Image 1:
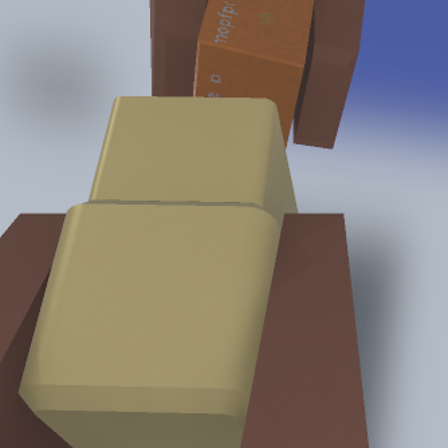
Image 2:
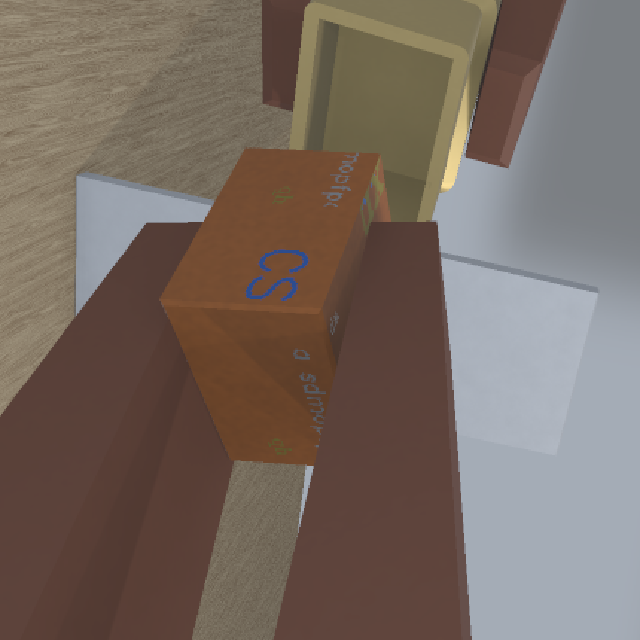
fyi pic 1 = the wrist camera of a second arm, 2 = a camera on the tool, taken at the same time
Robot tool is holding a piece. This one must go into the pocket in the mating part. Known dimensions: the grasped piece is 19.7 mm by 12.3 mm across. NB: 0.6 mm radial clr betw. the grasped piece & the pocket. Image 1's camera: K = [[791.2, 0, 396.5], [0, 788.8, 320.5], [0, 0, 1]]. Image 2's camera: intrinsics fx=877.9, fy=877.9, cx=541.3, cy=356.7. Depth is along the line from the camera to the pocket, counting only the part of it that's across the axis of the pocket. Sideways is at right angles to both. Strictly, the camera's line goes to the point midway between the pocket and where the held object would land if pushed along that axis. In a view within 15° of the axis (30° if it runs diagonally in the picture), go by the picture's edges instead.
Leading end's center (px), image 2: (333,235)
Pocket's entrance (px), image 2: (370,133)
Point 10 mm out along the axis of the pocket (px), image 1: (228,105)
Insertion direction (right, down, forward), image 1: [-0.03, 0.89, -0.46]
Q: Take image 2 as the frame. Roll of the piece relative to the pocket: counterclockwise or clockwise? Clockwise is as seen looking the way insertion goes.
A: Counterclockwise
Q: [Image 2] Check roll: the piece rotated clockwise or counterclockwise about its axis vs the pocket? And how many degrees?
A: Counterclockwise, 16°
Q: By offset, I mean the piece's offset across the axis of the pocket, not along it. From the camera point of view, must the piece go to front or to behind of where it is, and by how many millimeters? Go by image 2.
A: To front, 5.0 mm
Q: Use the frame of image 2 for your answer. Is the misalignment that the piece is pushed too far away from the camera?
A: Yes
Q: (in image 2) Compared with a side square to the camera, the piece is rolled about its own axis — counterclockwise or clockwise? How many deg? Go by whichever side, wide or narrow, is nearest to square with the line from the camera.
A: Counterclockwise, 26°
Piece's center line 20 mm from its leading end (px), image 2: (272,388)
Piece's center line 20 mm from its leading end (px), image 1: (261,21)
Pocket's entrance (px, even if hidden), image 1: (217,172)
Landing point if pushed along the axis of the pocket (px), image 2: (360,173)
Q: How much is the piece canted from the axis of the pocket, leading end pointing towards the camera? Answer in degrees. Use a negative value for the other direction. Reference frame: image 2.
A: +7
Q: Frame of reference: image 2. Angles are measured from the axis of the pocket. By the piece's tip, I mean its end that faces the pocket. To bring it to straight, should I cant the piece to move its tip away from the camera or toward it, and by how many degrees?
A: Tip away from the camera, 7°
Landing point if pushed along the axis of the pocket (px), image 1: (229,199)
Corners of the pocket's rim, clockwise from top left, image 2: (318,18), (453,58), (414,231), (296,199)
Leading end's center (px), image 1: (241,117)
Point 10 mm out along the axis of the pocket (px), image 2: (349,178)
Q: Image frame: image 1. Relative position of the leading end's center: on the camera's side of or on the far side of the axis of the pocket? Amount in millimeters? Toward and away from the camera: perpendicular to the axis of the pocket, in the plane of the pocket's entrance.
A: Far side, 4.7 mm
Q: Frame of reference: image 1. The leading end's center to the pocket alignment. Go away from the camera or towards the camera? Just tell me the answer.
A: Towards
